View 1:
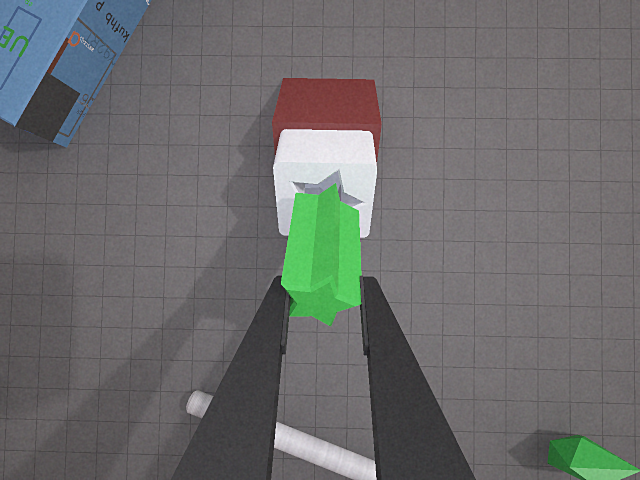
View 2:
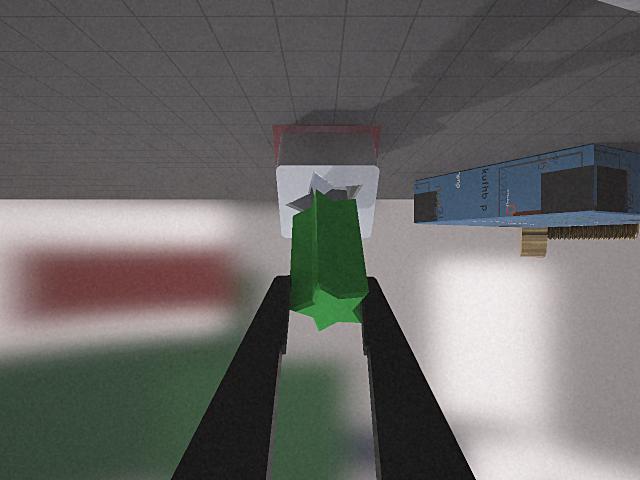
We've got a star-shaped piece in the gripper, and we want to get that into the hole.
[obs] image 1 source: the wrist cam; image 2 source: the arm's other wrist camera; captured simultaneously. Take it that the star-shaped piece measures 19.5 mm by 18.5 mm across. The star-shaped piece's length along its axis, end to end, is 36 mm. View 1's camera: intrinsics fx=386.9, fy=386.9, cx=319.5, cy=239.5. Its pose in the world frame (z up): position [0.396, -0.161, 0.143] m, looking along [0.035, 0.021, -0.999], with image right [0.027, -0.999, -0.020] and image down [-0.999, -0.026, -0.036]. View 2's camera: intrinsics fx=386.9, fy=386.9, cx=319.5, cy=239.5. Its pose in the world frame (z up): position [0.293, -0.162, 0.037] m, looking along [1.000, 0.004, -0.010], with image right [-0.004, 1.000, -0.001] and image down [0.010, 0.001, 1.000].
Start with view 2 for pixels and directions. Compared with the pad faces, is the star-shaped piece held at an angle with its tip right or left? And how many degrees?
Left, 2 degrees
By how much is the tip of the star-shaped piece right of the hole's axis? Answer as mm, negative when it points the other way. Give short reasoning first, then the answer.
Tip at x=326, y=213, hole at x=327, y=204
Gap along the axis ≈ 3.3 mm
Pushed straight in, it lands at x=326, y=206
Its miss has a component of 0.3 px left
Scale that way ≈ 3.26 px/mm
Offset = 0.3 / 3.26 = 0.1 mm
Answer: -0.1
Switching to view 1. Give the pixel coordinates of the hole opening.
x=324, y=202
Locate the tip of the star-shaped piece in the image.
x=324, y=207
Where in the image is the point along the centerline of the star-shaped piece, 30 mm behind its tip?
x=319, y=285
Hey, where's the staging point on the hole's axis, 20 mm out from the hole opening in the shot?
x=322, y=249
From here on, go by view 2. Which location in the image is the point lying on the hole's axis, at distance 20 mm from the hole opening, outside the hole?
x=328, y=251
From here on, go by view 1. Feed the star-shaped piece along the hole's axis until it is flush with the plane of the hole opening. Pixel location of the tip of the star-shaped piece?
x=324, y=201
